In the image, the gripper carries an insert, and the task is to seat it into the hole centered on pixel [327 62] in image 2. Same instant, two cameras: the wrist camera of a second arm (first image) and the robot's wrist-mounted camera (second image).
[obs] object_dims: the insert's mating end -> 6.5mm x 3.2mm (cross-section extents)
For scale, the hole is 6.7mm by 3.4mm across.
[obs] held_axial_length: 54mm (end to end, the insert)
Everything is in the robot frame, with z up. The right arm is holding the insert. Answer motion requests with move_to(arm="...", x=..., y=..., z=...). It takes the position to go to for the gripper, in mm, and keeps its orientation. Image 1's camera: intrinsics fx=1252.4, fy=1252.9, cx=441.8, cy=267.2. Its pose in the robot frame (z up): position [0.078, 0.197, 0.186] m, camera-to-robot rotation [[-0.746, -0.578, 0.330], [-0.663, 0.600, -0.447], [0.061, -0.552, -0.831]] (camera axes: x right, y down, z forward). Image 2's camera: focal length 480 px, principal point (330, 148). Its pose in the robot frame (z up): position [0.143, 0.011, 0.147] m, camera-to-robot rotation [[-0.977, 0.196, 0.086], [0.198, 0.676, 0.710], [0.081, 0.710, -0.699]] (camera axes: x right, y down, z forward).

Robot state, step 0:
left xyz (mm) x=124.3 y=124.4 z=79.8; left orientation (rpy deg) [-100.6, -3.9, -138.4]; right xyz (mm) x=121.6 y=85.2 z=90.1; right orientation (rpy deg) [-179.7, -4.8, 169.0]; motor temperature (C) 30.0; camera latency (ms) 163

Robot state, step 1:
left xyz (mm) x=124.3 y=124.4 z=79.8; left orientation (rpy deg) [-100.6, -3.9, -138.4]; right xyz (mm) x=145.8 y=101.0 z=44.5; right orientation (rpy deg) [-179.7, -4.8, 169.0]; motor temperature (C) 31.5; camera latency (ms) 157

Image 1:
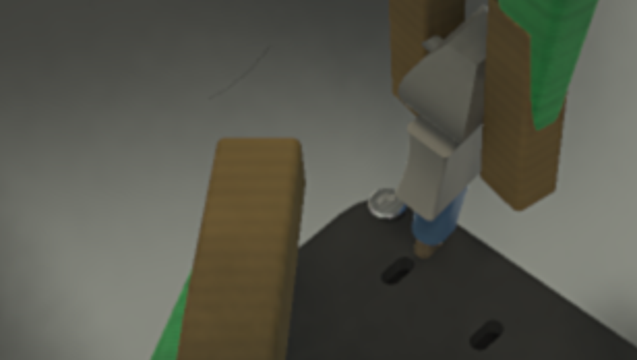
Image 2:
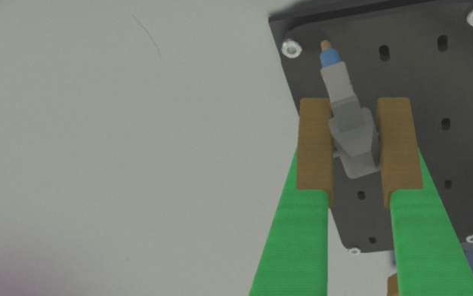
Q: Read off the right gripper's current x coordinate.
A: 145.8 mm
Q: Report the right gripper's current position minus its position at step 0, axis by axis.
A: x=24.2 y=15.8 z=-45.6
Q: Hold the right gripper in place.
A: move_to(arm="right", x=145.8, y=101.0, z=44.5)
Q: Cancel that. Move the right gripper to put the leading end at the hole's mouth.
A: move_to(arm="right", x=146.7, y=107.9, z=43.1)
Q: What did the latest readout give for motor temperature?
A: 31.5 C
